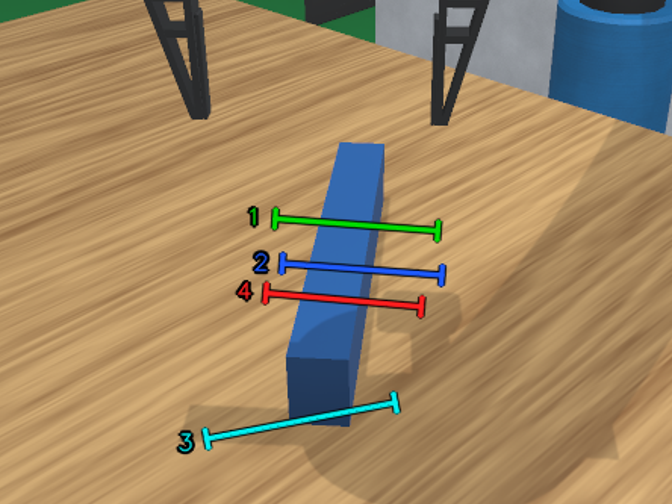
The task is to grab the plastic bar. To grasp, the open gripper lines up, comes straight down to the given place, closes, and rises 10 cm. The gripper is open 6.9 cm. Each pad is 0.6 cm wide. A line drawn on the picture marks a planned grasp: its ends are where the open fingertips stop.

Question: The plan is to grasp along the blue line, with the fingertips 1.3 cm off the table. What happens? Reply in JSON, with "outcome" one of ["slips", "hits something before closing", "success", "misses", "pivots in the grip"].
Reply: {"outcome": "success"}
